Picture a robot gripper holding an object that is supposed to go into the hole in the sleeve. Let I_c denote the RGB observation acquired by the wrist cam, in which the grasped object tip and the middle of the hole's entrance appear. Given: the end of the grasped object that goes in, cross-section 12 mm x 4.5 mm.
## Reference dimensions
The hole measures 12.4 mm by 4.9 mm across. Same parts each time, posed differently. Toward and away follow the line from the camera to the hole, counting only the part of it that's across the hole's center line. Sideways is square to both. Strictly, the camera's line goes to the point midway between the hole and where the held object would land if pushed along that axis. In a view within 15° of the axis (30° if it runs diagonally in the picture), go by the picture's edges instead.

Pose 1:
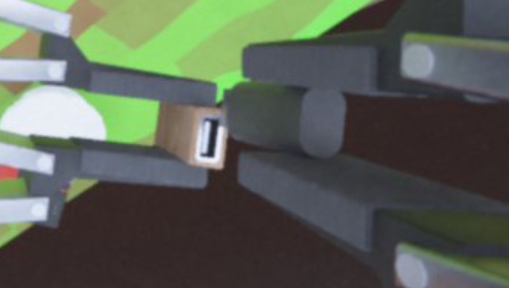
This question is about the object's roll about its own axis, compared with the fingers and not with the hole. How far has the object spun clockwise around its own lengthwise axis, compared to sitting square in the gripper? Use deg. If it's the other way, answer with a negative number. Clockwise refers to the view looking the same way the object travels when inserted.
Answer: +6

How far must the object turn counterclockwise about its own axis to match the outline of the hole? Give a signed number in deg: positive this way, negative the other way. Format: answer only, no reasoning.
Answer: +1

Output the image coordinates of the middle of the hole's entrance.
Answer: [209, 138]

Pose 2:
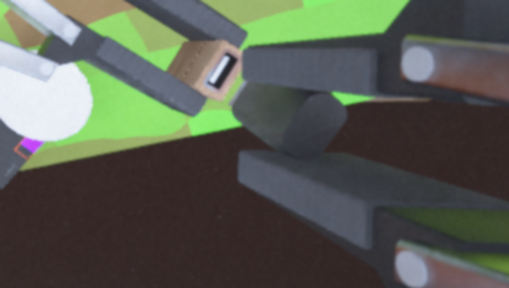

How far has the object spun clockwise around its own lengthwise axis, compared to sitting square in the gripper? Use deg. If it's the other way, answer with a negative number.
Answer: +30

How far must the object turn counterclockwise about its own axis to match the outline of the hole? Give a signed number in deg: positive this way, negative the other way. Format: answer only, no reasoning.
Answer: -1

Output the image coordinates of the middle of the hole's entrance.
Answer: [222, 71]

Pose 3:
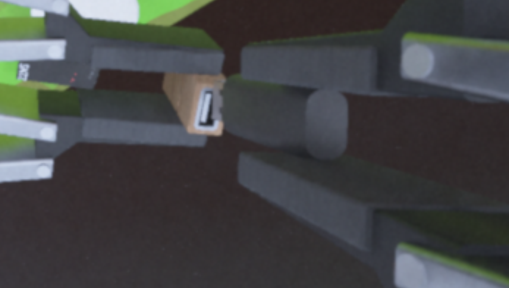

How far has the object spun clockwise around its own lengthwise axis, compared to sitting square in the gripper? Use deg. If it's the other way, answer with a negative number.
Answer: 0

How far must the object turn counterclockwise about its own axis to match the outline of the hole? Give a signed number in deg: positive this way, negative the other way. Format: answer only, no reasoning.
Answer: -2

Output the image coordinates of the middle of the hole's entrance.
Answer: [209, 109]

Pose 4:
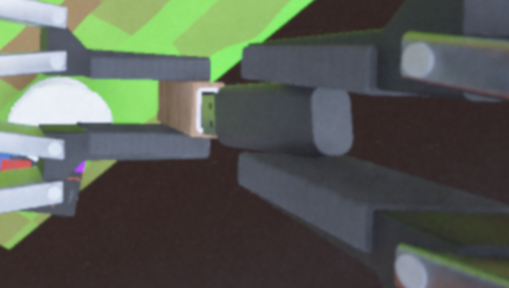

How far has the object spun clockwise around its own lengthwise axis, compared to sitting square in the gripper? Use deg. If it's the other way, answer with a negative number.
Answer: -1

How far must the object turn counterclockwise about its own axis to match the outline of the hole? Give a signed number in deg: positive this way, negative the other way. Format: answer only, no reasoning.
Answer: -1

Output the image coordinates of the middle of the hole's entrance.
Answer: [207, 110]

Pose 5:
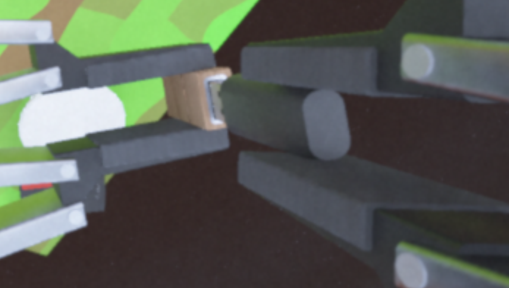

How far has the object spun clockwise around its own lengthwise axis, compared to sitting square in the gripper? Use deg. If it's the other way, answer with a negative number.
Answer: -11

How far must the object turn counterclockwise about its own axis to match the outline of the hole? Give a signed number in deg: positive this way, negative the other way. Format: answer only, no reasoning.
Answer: 0

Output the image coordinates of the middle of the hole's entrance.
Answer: [218, 99]

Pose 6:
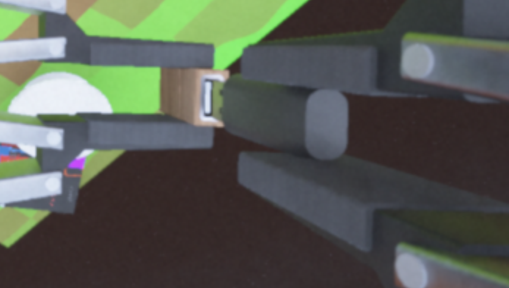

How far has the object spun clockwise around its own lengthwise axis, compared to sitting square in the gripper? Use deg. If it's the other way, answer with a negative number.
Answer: 0

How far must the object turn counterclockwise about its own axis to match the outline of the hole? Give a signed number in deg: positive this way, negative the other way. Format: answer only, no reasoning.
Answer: 0

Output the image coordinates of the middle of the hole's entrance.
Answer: [211, 97]

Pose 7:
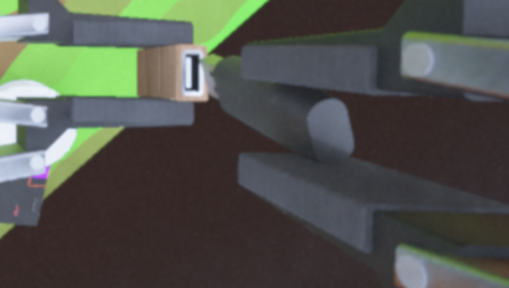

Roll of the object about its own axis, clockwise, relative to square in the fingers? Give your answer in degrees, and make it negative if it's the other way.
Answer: -22

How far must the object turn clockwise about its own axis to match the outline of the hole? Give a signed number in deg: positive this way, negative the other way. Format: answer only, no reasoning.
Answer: +22

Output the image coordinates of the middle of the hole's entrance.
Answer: [192, 72]
